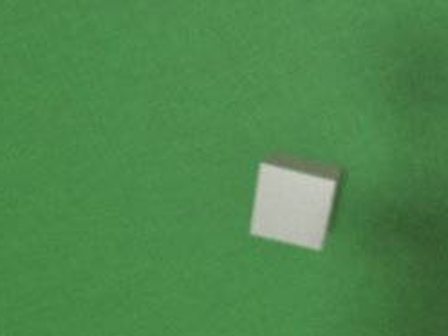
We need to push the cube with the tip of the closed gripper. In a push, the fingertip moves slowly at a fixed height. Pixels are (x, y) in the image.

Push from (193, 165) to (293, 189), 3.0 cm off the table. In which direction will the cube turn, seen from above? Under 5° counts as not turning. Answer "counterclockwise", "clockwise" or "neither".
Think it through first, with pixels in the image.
In the image, it goes mostly right.
The center of mass is at (297, 199). Projected to the push's height, it's at (295, 203).
The push's line passes above the center of mass.
Pushing right, above the center of mass, turns it clockwise.
Answer: clockwise
